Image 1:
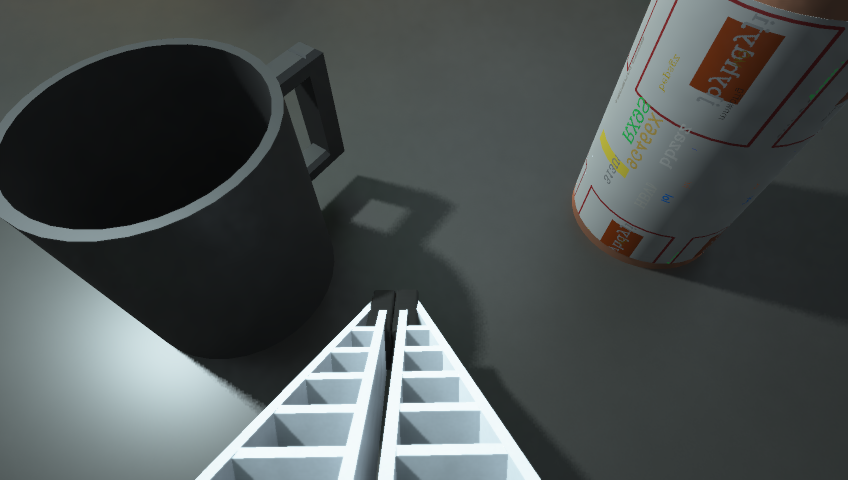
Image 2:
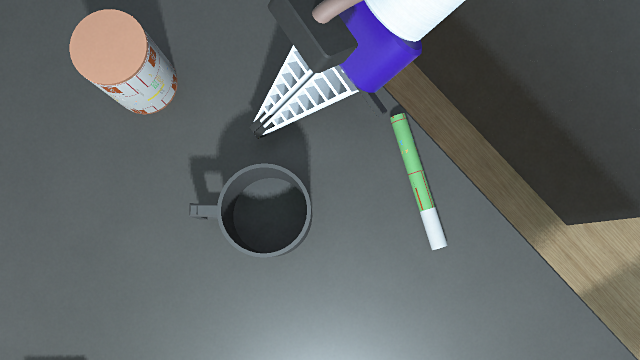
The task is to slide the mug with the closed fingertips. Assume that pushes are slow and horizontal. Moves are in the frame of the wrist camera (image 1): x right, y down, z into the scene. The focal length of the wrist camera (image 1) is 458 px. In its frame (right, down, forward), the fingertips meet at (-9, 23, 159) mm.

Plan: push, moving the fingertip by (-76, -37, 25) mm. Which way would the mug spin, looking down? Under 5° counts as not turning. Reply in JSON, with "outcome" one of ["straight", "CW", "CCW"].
{"outcome": "straight"}

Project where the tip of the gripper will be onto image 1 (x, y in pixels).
(210, 205)

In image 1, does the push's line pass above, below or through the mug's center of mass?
Through it

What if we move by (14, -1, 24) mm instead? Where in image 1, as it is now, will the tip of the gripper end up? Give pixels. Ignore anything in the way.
(435, 297)

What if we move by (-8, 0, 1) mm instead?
(374, 307)

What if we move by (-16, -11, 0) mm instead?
(351, 276)

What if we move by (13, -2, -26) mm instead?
(437, 315)

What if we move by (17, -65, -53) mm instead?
(456, 60)

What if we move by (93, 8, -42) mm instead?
(751, 361)

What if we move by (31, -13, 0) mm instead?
(487, 270)
